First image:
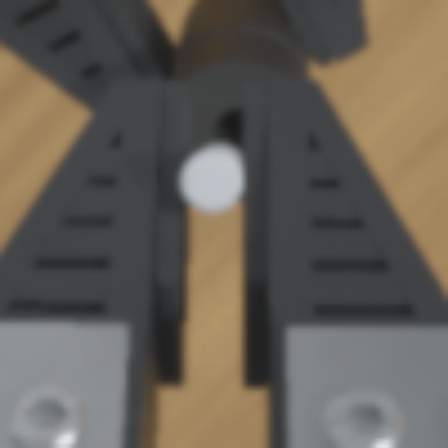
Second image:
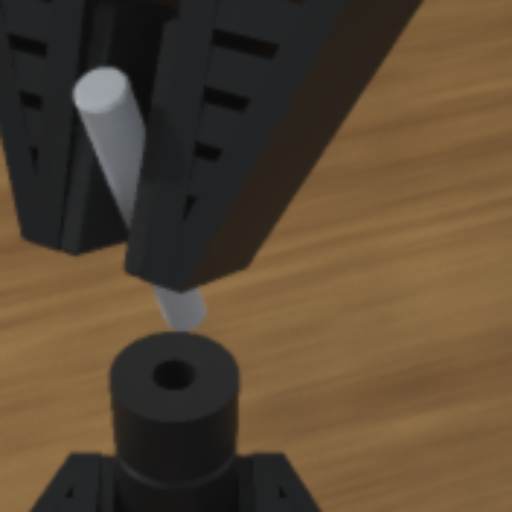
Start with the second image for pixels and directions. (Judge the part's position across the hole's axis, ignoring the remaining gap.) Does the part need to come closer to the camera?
No.
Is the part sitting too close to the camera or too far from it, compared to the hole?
Too close
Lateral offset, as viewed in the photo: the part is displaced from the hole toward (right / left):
Right
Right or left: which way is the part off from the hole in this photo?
It's off to the right.
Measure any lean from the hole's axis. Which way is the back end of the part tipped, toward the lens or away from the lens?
Toward the lens
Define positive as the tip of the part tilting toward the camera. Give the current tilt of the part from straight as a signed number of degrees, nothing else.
-18
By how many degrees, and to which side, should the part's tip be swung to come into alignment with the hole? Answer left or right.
11 degrees, left
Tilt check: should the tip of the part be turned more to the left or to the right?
left
